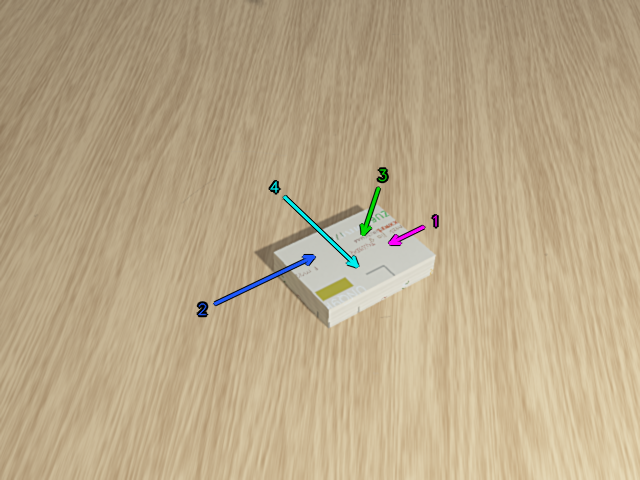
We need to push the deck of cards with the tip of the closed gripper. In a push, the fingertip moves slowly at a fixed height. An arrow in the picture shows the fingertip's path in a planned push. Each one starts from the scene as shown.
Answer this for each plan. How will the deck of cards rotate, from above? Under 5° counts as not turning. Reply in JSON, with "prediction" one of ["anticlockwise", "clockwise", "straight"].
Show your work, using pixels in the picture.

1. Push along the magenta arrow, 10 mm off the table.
Center of mass: [354, 263]
Path: [423, 227] to [390, 243]
The line of the push goes through the center of mass.
That leaves almost no lever to turn it.
Answer: {"prediction": "straight"}

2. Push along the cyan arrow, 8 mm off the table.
Center of mass: [354, 263]
Path: [284, 197] to [356, 265]
The line of the push goes through the center of mass.
That leaves almost no lever to turn it.
Answer: {"prediction": "straight"}
